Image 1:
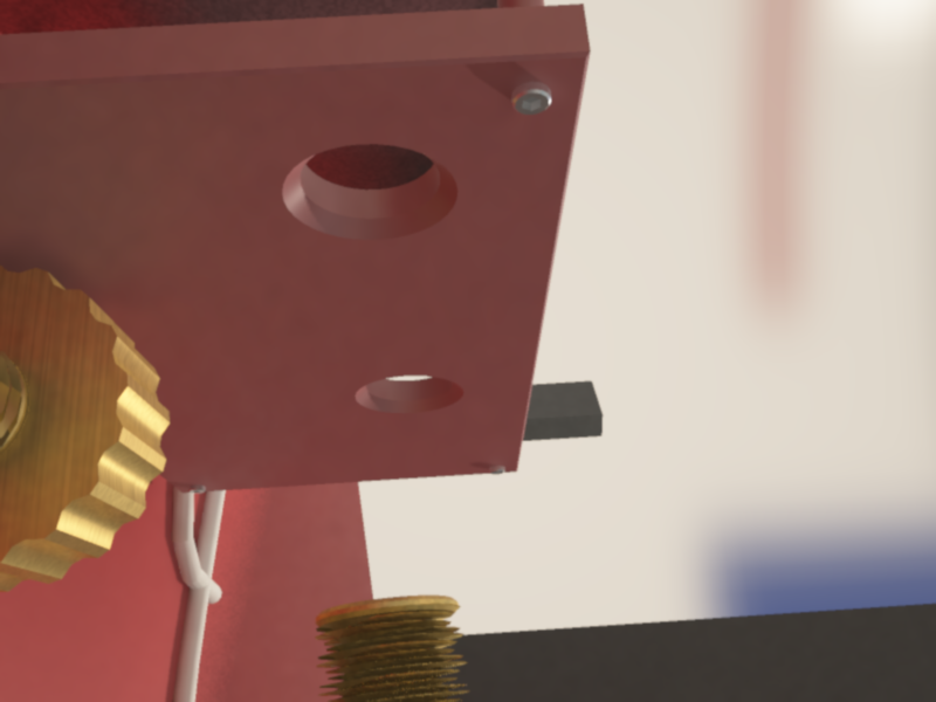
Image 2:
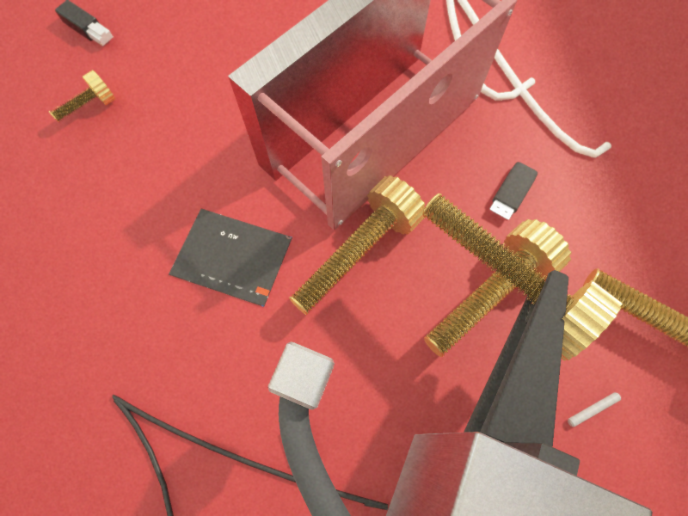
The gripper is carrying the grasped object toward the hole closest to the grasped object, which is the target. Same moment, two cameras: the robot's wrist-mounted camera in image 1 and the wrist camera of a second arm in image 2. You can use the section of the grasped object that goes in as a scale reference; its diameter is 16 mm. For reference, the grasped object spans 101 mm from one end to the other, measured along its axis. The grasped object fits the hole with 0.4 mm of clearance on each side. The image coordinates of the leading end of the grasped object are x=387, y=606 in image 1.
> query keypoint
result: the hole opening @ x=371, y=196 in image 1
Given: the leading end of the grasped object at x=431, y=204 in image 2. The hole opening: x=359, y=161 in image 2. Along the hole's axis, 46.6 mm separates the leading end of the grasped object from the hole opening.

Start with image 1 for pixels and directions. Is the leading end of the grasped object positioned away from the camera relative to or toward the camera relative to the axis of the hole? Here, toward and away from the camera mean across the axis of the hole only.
away

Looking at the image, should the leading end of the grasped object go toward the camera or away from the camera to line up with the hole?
toward

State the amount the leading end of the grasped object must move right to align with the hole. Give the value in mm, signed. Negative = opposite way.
-1

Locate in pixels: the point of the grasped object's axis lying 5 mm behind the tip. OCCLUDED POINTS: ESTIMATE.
x=390, y=655

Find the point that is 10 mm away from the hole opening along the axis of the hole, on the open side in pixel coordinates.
x=372, y=270

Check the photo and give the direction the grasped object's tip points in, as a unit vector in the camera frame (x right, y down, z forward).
[-0.12, -0.92, 0.38]

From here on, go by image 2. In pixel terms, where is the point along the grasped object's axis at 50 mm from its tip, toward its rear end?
x=505, y=263

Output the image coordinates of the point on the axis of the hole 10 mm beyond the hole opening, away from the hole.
x=372, y=172

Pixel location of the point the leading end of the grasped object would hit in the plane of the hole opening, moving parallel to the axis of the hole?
x=369, y=152

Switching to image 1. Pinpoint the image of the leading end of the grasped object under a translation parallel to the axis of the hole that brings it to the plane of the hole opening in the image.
x=376, y=230

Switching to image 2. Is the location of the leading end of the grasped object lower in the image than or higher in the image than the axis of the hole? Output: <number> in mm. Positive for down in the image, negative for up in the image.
-7
